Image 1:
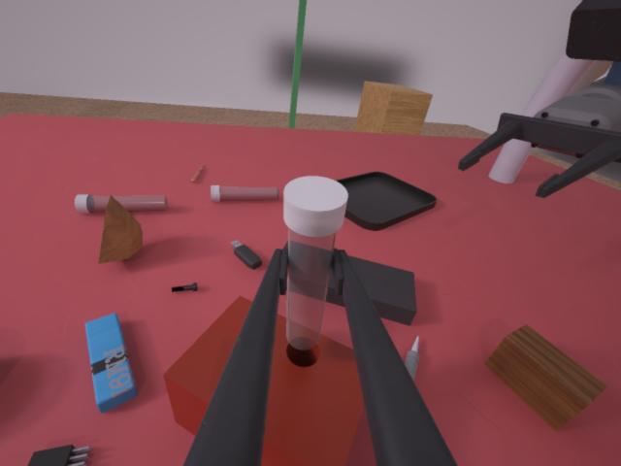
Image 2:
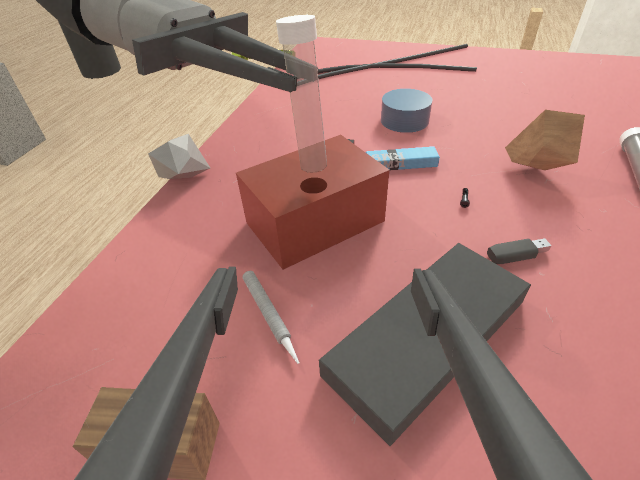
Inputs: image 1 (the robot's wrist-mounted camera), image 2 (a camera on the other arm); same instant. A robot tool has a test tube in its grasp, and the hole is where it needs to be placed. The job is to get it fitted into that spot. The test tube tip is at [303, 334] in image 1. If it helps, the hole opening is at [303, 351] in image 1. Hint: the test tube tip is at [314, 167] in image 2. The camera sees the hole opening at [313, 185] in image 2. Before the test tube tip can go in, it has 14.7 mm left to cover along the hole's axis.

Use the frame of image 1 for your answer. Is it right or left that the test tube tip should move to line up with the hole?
right

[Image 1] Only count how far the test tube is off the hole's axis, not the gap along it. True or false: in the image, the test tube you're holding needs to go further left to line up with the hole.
False

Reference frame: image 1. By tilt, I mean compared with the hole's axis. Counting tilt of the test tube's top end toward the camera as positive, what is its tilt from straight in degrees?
7°

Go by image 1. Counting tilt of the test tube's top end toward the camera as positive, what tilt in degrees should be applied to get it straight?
-7°

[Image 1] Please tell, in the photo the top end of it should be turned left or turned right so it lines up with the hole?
right

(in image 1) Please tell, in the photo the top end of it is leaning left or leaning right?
left
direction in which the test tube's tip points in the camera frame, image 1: [-0.06, 0.77, 0.64]
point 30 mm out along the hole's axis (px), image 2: [311, 148]
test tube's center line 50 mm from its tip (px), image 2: [305, 95]
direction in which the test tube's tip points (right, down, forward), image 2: [0.11, 0.79, 0.60]
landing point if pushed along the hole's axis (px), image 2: [315, 184]
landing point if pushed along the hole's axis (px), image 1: [300, 350]

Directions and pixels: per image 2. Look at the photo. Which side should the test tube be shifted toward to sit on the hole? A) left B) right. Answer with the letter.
A

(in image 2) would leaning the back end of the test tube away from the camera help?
no

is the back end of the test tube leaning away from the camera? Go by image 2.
yes
